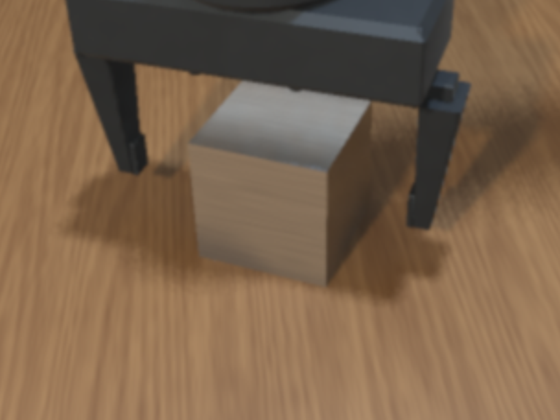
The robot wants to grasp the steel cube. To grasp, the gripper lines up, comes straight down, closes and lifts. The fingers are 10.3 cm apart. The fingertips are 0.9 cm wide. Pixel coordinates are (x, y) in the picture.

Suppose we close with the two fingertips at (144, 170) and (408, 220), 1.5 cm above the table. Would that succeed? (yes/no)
yes
